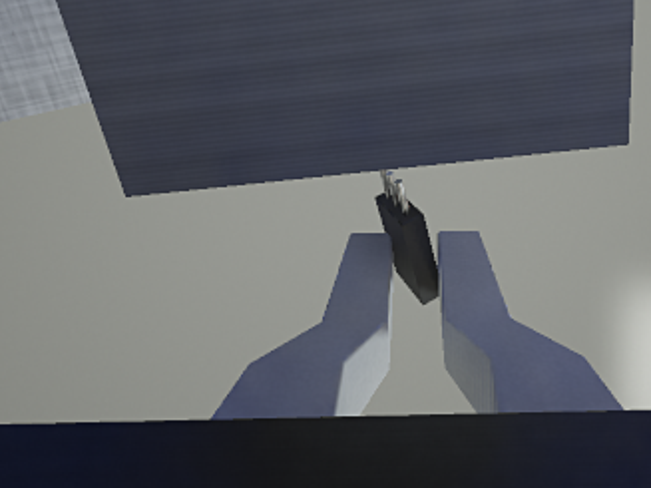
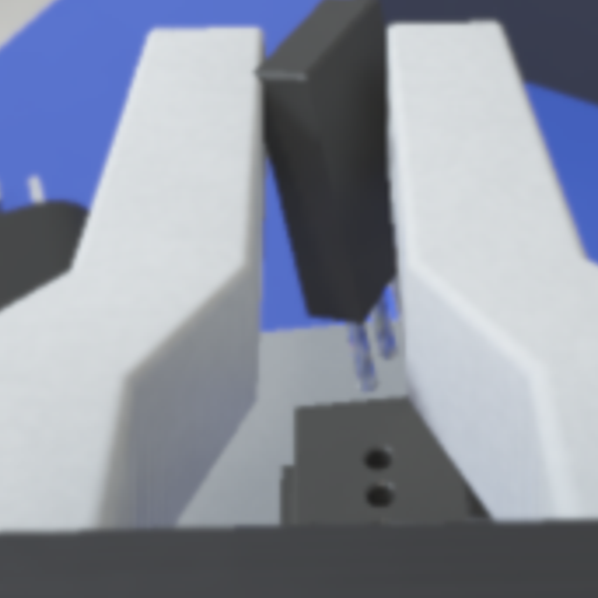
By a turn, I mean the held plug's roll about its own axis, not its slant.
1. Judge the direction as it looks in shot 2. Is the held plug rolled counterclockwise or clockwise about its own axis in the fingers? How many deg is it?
27° clockwise

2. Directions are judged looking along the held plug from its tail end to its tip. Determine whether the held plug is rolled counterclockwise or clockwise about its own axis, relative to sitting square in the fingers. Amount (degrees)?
27° clockwise
